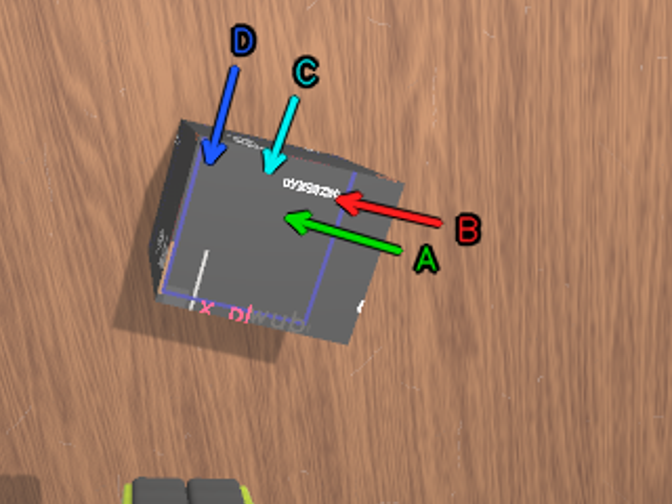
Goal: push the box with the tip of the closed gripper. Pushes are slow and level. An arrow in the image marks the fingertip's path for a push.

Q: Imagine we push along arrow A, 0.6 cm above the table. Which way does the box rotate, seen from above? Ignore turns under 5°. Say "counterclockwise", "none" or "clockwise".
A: none

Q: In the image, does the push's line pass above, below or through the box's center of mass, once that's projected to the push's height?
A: Through it

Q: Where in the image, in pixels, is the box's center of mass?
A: [256, 220]

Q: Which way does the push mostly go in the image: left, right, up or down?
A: left

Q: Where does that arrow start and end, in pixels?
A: From [398, 250] to [289, 218]
